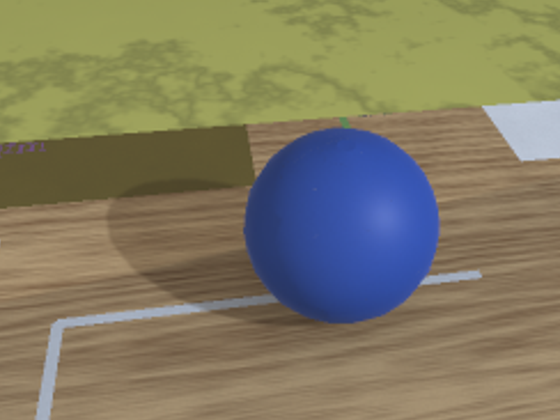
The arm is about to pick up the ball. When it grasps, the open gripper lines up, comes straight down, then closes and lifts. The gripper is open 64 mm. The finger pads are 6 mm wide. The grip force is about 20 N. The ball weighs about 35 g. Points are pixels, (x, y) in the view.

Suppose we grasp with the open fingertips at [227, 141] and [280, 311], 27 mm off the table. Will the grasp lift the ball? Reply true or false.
false
